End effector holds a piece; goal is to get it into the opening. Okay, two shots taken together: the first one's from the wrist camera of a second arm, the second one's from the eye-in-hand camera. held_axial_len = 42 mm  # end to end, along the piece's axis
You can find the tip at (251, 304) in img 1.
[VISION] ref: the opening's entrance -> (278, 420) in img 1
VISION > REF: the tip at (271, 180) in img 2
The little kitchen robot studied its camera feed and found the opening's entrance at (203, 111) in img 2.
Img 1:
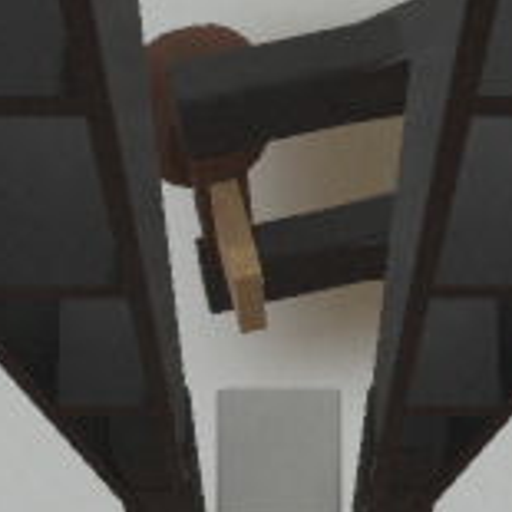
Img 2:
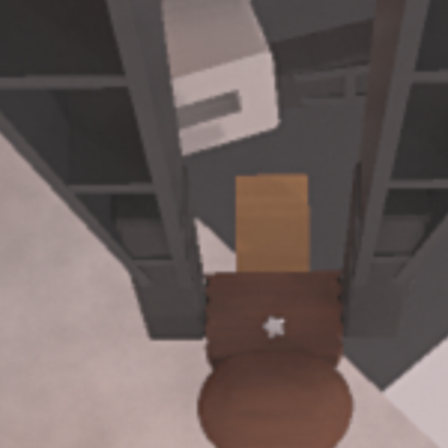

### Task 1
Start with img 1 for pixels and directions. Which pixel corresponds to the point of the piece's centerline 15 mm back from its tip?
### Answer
(228, 217)
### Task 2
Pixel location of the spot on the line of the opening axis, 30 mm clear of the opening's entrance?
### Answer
(278, 203)
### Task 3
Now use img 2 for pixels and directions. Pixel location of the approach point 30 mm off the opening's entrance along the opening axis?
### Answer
(263, 268)
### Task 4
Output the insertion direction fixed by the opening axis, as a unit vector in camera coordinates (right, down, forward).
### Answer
[-0.30, -0.86, 0.40]
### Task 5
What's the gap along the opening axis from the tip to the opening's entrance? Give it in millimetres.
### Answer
13.1 mm
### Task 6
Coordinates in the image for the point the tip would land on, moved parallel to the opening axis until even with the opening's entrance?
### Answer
(245, 116)
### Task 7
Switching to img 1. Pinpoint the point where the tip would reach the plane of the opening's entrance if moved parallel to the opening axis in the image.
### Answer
(250, 403)
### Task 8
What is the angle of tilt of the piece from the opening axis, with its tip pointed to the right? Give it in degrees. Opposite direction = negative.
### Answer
12
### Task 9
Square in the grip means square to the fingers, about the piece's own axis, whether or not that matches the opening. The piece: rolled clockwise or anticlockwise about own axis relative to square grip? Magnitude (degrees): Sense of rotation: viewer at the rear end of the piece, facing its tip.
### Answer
0°
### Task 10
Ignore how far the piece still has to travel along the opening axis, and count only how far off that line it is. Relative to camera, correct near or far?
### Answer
Far
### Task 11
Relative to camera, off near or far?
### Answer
Near
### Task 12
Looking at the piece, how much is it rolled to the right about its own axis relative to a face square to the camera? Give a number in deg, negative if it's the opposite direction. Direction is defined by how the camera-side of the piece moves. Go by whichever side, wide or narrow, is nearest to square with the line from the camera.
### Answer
5
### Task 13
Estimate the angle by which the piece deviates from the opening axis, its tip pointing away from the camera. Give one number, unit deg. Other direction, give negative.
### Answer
-18
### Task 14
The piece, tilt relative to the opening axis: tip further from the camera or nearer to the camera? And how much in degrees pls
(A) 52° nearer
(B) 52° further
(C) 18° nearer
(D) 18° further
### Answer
C
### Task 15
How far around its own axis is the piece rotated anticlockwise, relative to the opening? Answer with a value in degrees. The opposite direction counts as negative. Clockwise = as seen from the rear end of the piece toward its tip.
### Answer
-2
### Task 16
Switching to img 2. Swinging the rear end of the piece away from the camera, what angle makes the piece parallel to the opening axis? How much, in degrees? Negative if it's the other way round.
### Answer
-10
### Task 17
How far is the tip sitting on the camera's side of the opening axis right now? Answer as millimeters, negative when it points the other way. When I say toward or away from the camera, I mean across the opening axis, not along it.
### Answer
-4.5
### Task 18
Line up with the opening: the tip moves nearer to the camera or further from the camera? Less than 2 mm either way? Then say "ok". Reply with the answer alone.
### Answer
Nearer
